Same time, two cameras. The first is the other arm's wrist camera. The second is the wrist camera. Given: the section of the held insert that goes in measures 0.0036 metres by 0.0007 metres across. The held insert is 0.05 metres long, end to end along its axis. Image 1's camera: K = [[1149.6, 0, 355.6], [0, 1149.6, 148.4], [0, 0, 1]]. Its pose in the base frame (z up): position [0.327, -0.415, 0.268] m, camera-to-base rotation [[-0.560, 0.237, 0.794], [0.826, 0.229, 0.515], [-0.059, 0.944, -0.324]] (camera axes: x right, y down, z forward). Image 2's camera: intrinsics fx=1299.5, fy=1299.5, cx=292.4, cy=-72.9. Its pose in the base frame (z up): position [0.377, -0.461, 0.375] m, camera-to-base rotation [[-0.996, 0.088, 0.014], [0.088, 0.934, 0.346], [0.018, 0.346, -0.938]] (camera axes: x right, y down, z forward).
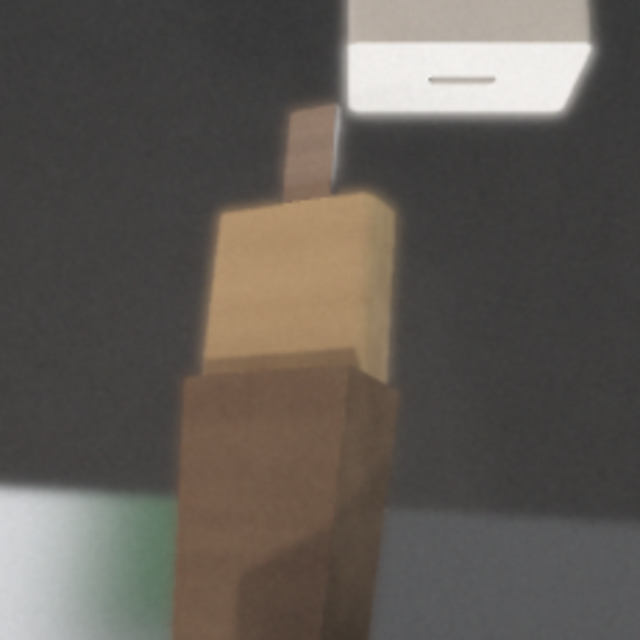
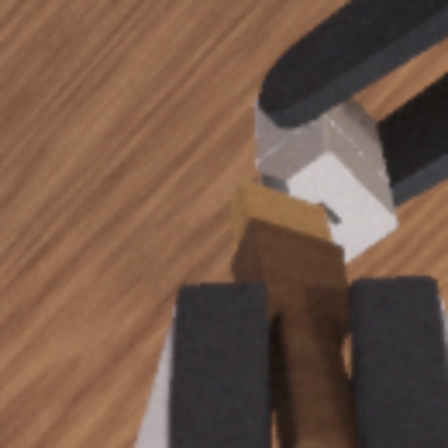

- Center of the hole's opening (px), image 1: [462, 80]
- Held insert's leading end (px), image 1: [315, 109]
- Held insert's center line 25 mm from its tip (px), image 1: [279, 536]
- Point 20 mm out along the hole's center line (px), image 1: [473, 418]
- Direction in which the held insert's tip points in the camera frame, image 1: [0.06, -0.91, 0.42]
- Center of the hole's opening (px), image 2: [329, 213]
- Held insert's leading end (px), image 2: [273, 179]
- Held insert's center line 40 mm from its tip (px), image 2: [310, 393]
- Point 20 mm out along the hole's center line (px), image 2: [344, 326]
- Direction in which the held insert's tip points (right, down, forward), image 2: [-0.10, -0.28, 0.96]
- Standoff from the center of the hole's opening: 1.3 mm
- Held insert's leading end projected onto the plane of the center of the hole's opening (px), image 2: [272, 172]
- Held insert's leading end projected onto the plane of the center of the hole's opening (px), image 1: [315, 89]
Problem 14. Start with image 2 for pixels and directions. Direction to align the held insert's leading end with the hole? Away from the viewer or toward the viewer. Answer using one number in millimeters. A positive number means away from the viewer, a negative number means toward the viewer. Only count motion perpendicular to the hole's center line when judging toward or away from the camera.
6.6
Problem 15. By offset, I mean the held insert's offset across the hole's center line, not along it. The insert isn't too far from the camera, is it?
No, it isn't.
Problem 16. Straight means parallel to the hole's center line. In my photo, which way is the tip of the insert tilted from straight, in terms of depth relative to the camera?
Away from the camera
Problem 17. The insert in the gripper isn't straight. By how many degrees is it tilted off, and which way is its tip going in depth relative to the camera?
6°, tip away from the camera
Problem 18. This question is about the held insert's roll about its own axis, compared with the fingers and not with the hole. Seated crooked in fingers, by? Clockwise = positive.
+24°
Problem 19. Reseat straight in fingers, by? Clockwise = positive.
-24°
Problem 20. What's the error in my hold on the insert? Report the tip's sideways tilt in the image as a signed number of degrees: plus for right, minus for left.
-3°
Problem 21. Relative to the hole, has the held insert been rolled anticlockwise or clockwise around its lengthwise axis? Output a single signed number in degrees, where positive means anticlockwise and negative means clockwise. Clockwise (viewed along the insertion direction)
28
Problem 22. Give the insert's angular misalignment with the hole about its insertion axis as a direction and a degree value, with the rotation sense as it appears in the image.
anticlockwise 28 deg
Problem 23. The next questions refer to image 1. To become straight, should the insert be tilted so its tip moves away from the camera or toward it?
It should be tilted so its tip moves toward the camera.
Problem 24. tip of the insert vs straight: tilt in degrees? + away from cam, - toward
+6°
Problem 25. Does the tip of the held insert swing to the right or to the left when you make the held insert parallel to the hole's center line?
Left
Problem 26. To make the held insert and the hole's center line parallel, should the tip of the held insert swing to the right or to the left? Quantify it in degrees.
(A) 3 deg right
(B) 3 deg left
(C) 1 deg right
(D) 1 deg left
B
